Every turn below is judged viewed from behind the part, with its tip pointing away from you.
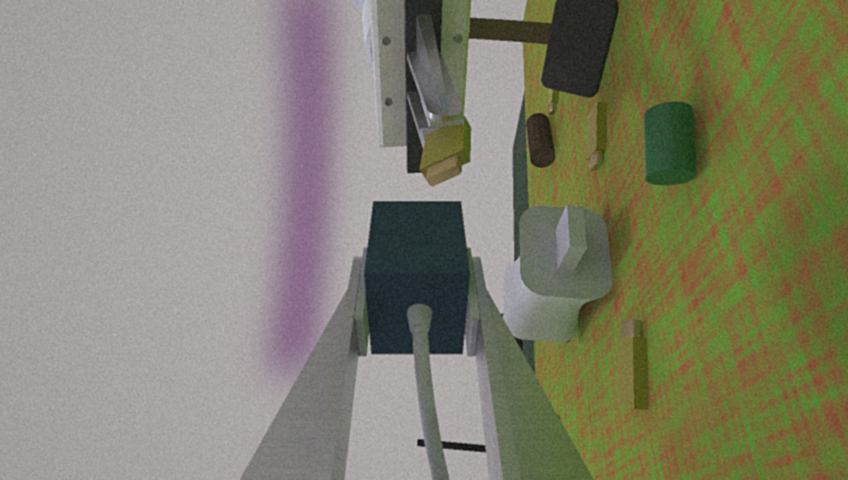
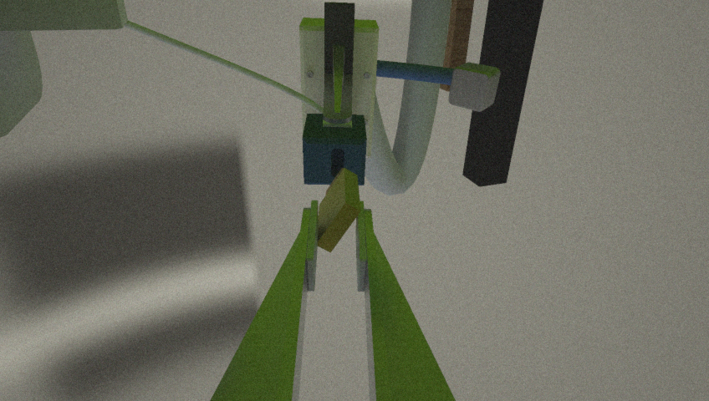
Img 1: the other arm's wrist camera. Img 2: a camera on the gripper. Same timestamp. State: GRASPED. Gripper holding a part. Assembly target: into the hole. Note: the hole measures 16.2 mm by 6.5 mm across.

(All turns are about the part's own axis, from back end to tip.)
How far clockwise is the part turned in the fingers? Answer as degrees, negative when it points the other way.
+31
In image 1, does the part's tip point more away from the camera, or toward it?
Toward
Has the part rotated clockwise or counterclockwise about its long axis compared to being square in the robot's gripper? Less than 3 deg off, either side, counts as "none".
Clockwise
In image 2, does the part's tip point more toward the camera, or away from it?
Away
